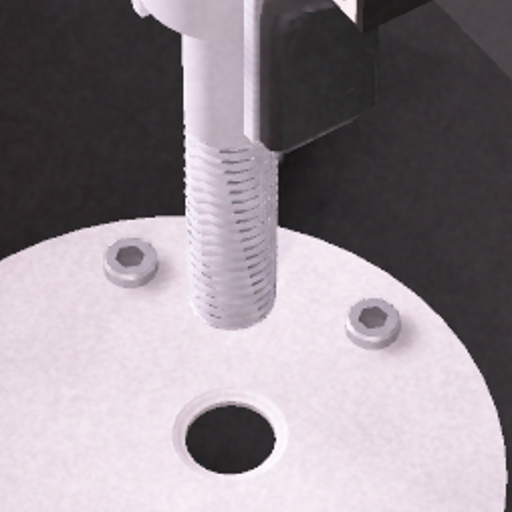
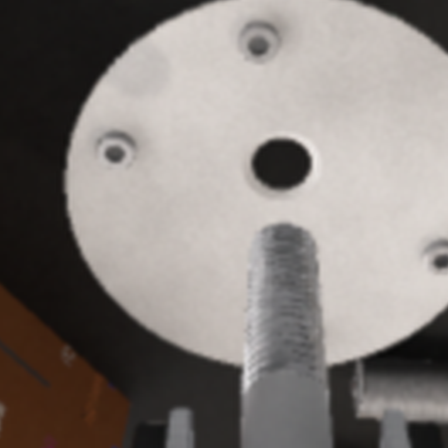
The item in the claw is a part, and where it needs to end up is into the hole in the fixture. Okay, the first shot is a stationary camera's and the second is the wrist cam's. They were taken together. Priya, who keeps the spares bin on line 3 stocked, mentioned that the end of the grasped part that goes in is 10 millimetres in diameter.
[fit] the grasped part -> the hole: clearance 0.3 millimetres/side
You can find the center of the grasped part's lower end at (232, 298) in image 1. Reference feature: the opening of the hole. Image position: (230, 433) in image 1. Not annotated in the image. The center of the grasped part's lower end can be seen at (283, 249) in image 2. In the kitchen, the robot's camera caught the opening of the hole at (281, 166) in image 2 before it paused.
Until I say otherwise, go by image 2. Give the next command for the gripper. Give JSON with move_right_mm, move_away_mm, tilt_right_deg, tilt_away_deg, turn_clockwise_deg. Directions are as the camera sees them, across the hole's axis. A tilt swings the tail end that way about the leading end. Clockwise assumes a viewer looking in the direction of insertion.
{"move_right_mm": 0.0, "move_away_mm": 0.3, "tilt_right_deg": 0, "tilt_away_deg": 0, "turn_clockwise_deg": 0}
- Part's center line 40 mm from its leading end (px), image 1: (230, 48)
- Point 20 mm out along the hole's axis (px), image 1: (229, 327)
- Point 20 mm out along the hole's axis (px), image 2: (282, 231)
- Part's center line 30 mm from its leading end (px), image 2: (285, 403)
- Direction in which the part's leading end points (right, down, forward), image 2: [0.00, -0.46, 0.89]
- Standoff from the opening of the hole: 25.0 mm
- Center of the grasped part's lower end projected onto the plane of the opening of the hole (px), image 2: (282, 165)
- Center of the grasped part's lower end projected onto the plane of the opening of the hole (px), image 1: (232, 432)
